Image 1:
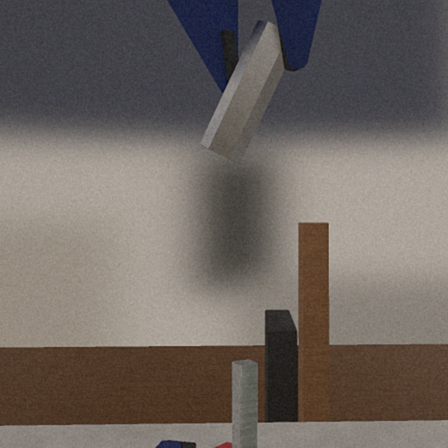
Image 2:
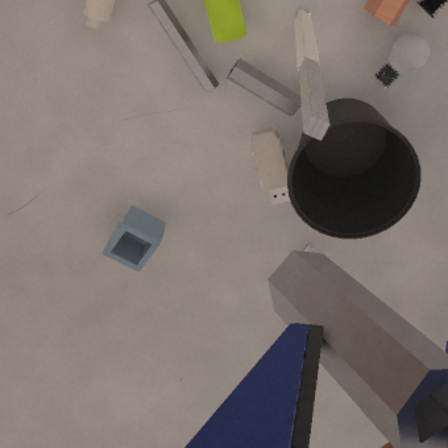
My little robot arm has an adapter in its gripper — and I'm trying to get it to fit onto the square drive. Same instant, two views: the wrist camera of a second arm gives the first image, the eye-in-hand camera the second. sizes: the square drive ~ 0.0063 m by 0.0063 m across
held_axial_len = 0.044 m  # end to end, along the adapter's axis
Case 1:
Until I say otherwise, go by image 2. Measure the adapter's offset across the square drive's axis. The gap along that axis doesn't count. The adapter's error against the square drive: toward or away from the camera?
Away

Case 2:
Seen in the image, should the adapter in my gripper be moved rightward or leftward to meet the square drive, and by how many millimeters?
Rightward, 7 mm

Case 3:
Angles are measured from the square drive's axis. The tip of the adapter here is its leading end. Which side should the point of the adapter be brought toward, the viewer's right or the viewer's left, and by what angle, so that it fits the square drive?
The viewer's right, 26°

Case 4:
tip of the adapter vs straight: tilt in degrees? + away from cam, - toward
+8°

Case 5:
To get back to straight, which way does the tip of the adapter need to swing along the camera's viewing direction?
Toward the camera

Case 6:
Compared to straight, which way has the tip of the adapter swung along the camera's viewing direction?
Away from the camera

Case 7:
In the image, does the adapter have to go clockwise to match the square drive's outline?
Yes.

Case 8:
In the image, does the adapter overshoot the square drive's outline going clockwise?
No.
